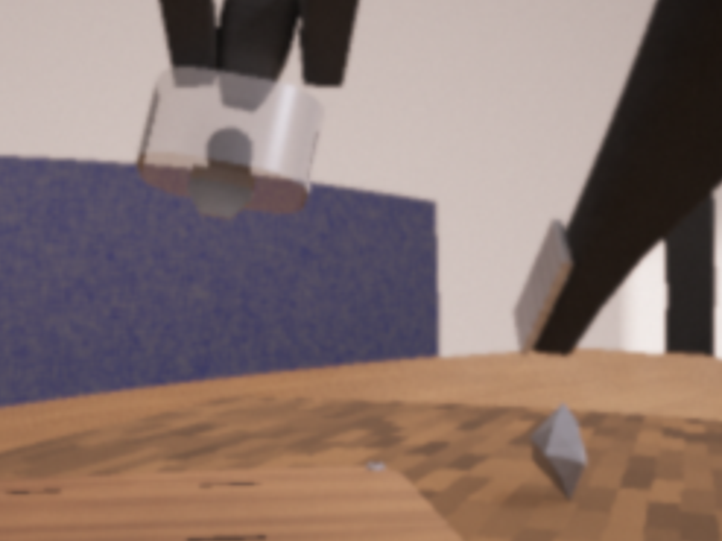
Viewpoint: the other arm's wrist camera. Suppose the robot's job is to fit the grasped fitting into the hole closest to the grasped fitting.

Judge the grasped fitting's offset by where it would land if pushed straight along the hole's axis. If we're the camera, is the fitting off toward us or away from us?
toward us

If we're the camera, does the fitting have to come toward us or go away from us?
away from us

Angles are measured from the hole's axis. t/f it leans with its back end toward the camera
false

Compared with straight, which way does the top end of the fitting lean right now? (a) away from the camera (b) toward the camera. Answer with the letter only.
a

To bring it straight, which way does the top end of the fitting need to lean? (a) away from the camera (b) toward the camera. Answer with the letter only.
b

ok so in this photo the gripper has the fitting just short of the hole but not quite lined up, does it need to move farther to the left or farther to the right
farther to the right

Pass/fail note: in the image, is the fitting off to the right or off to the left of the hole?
Off to the left

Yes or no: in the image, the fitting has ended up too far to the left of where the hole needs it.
Yes

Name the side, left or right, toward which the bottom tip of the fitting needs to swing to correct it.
right

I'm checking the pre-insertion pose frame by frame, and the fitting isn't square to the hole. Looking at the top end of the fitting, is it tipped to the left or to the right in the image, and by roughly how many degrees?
To the right, about 14°

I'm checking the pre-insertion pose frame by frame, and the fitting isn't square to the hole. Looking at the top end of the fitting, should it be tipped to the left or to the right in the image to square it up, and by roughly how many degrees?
To the left, about 14°
